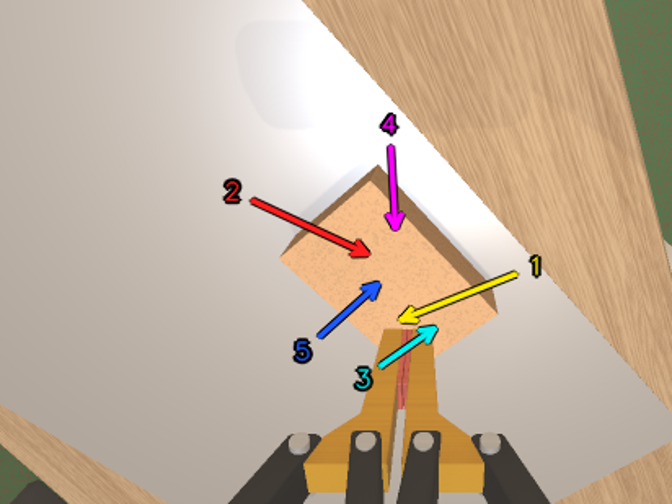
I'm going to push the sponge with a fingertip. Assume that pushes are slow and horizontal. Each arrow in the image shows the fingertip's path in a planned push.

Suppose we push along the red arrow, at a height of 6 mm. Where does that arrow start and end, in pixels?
From [253, 200] to [366, 253]

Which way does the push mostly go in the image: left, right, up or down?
right

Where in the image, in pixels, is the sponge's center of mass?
[394, 273]

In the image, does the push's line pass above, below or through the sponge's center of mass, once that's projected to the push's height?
Through it

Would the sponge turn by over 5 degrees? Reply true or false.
false
